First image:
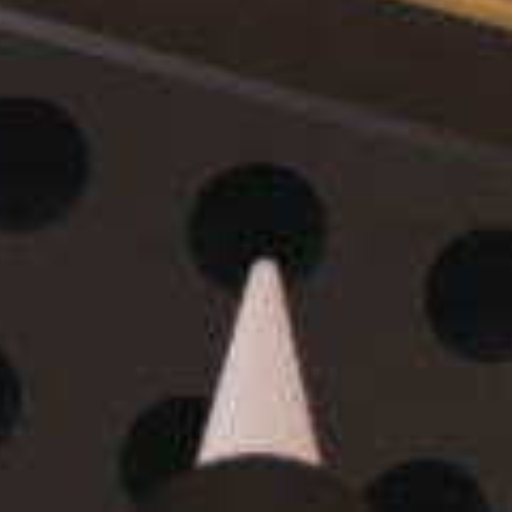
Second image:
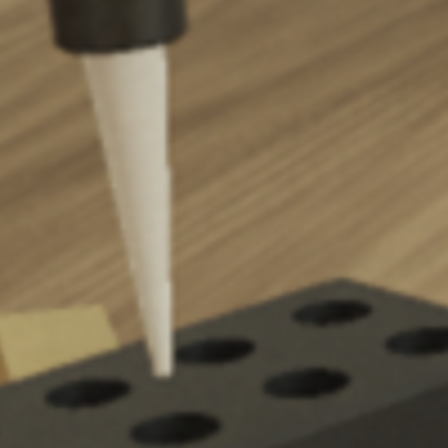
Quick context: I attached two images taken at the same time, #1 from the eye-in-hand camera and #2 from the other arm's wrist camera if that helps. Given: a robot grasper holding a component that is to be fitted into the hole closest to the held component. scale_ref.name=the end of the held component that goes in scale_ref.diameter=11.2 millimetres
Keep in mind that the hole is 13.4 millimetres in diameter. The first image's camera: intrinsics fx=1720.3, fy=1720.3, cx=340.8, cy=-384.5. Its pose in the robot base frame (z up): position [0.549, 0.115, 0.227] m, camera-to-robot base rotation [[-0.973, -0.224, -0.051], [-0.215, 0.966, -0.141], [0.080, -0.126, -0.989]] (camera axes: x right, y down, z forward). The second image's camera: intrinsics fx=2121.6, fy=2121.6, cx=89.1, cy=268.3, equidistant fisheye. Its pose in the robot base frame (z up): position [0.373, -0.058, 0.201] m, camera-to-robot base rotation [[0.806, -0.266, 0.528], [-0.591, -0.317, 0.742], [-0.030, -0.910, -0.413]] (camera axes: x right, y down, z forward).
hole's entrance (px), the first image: (257,230)
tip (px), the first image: (264,273)
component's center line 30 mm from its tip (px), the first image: (259,447)
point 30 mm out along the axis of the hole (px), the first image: (251,383)
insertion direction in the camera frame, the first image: [-0.03, -0.04, 1.00]
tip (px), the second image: (162,372)
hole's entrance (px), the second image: (175,429)
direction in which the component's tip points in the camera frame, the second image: [0.12, 0.95, 0.27]
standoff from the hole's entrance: 9 mm
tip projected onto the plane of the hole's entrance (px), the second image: (169,430)
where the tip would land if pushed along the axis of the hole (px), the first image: (265,234)
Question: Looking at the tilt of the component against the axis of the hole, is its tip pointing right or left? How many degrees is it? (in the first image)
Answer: 0.0°
